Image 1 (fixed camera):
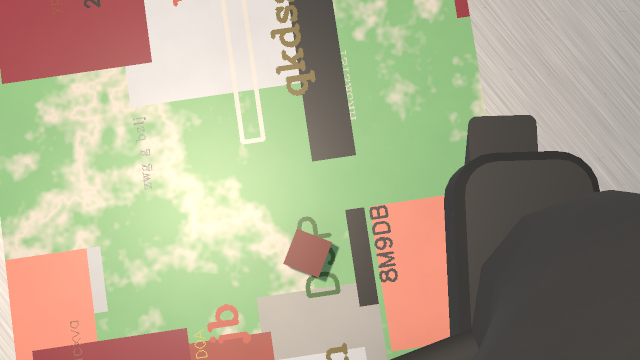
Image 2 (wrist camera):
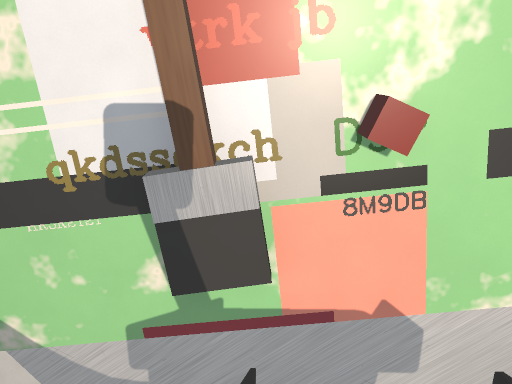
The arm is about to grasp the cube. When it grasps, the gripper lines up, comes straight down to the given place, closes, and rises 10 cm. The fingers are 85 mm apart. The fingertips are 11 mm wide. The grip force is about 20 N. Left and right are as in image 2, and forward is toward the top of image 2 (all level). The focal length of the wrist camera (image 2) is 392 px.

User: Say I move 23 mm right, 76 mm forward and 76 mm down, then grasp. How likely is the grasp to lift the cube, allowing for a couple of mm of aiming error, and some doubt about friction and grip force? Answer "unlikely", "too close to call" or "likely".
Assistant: likely
